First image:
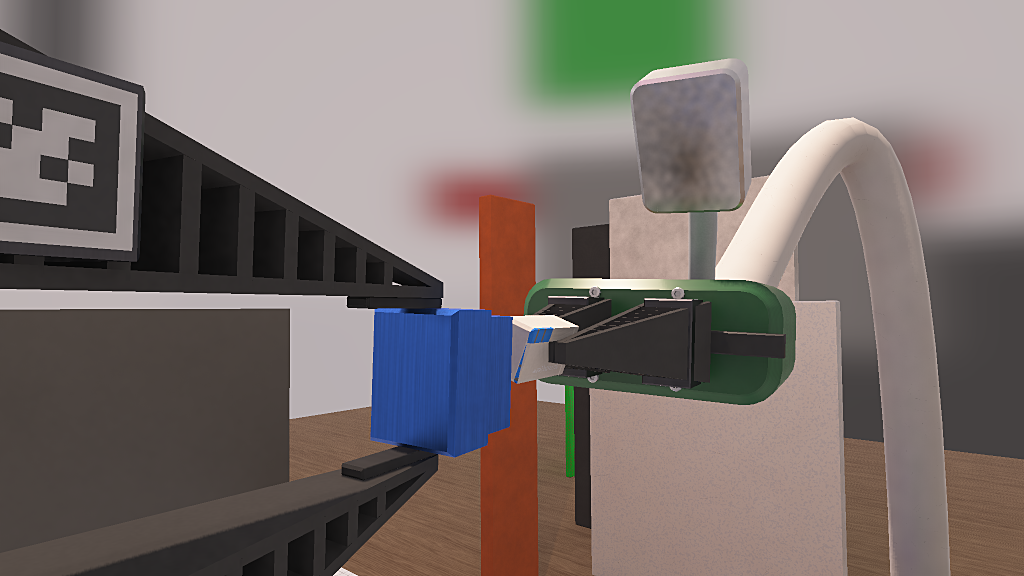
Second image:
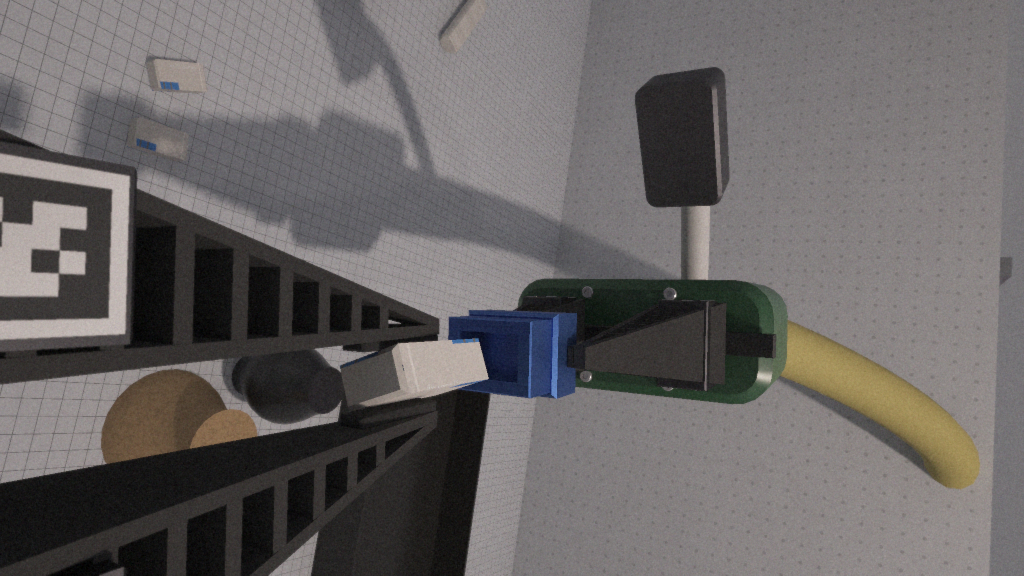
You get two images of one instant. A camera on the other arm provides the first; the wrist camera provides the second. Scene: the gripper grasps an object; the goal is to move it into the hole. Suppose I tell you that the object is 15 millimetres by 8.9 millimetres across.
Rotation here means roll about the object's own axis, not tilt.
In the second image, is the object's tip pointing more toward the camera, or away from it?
away

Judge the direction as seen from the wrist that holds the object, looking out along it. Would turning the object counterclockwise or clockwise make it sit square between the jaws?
clockwise
